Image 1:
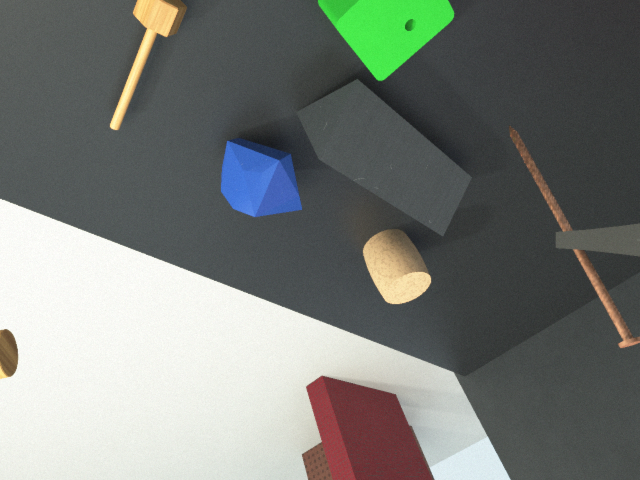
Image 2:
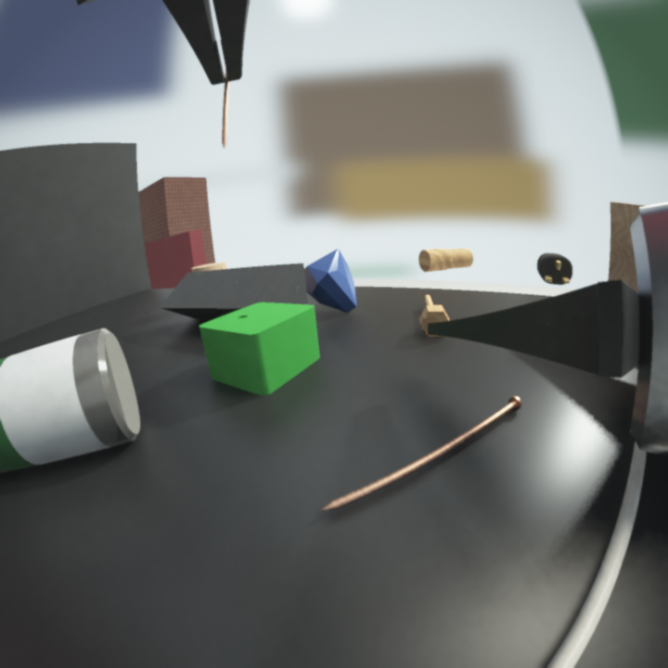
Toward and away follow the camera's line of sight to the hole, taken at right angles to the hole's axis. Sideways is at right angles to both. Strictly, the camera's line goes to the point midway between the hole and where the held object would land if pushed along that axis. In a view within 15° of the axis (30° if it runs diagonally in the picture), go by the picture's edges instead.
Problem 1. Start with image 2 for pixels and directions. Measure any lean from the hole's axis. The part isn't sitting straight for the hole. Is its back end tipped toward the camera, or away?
Away

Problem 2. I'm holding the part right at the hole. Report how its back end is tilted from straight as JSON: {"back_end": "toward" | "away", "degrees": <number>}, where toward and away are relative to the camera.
{"back_end": "away", "degrees": 13}

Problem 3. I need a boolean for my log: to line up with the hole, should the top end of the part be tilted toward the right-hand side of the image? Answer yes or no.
no
